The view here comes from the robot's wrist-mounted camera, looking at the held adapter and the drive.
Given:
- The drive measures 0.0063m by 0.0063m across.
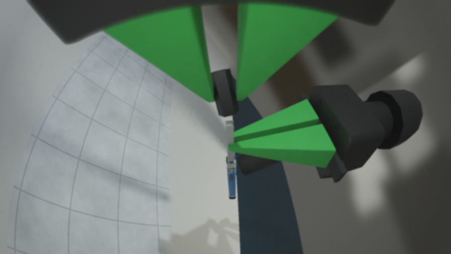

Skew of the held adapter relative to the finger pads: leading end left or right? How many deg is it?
10° right
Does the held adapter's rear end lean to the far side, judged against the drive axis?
yes
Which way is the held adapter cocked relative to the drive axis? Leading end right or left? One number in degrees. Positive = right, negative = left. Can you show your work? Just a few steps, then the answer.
Leading end at (229, 113)
30 mm back along its center line: (219, 72)
If it were straight, that would be at (227, 75)
The difference has a component of 8.2 px left
At about 1.57 px/mm, that's 8.2 / 1.57 = 5.2 mm
Its rear end leans asin(5.2 / 30) = 10° that way, so its leading end points right
So: 10
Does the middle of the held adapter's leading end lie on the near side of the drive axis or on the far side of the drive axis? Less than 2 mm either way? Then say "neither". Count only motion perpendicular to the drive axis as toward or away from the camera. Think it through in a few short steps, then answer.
Leading end at (229, 113), drive at (229, 122)
Gap along the axis ≈ 12.3 mm
Pushed straight on, it lands at (229, 125)
Its miss has a component of 3.2 px to the near side
Scale that way ≈ 0.9 px/mm
Offset = 3.2 / 0.9 = 3.6 mm
So: near side
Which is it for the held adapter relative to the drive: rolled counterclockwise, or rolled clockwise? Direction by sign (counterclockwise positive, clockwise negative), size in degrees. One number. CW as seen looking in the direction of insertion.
4
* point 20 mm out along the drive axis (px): (228, 101)
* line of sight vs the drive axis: 46°
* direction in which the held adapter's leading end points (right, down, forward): [0.22, 0.89, 0.40]
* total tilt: 23°
